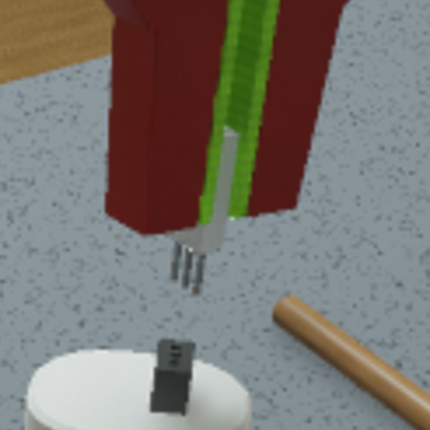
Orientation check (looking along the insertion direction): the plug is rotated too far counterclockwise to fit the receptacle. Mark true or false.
True
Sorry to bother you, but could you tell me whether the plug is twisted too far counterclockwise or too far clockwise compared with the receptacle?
Counterclockwise
